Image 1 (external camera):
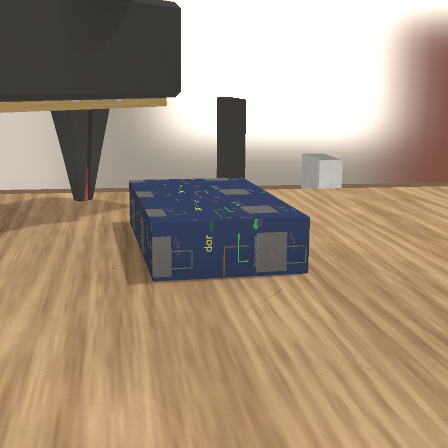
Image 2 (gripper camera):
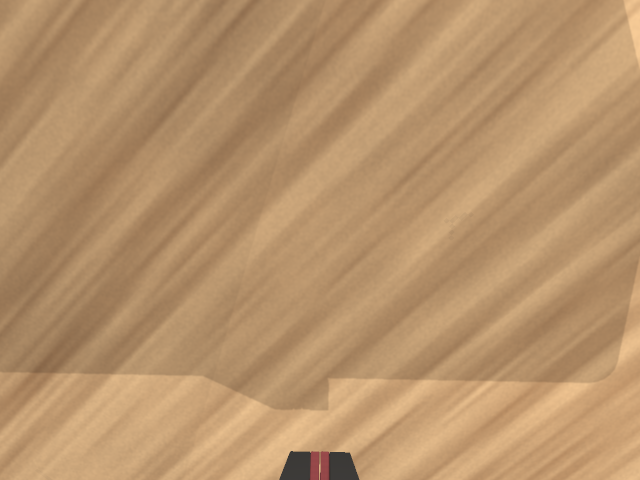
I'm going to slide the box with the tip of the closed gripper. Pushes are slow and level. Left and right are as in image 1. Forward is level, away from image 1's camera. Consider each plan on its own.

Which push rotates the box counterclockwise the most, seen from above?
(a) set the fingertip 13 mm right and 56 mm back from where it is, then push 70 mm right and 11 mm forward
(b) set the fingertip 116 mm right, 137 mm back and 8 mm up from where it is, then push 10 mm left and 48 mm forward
(b)
